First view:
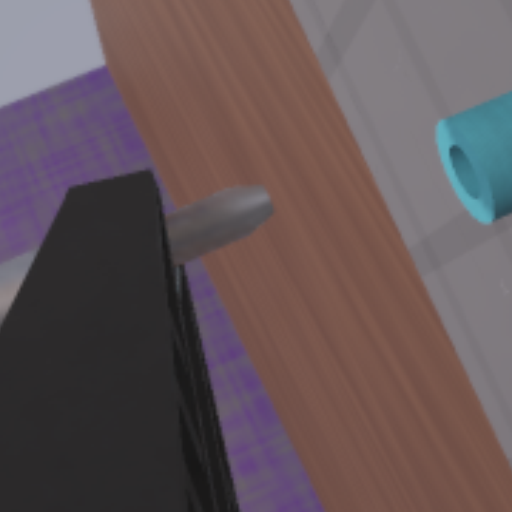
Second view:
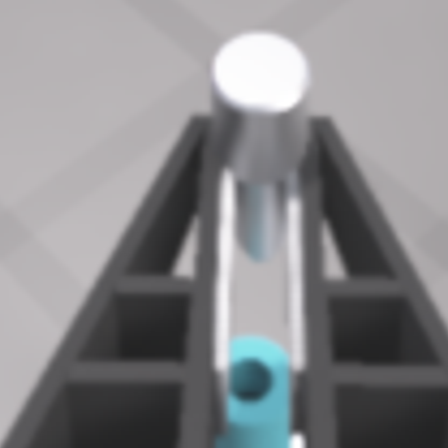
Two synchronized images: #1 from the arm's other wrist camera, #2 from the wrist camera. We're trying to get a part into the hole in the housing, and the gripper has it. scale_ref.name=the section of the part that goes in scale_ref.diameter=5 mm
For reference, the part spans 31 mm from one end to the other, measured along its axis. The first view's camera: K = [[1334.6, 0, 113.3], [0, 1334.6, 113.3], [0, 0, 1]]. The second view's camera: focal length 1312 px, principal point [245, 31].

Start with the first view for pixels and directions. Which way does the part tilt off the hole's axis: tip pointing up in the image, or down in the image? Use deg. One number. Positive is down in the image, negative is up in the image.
-1
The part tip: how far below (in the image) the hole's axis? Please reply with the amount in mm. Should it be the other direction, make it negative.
-4.8
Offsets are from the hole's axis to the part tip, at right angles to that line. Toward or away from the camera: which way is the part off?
Away from the camera
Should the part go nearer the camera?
Yes
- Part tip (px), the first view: [267, 199]
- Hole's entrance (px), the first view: [464, 171]
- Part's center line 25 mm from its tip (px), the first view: [25, 303]
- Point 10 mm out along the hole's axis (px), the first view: [367, 212]
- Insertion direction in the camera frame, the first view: [0.92, -0.37, 0.09]
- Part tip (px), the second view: [261, 251]
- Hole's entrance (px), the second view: [249, 379]
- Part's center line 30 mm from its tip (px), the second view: [259, 74]
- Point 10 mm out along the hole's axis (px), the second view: [249, 338]
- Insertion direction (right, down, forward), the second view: [0.00, 0.64, 0.76]
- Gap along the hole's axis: 17.4 mm
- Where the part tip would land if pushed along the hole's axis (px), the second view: [260, 329]
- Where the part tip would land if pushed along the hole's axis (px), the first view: [431, 130]
